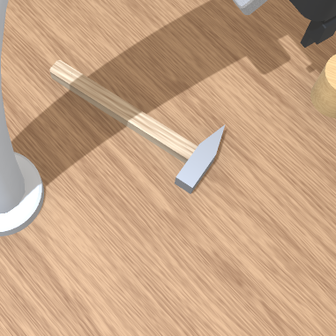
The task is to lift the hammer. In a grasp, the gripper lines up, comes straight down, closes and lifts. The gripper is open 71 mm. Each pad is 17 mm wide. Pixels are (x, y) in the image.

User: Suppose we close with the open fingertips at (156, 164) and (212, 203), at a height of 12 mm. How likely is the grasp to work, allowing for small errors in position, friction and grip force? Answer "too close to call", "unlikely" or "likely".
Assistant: likely
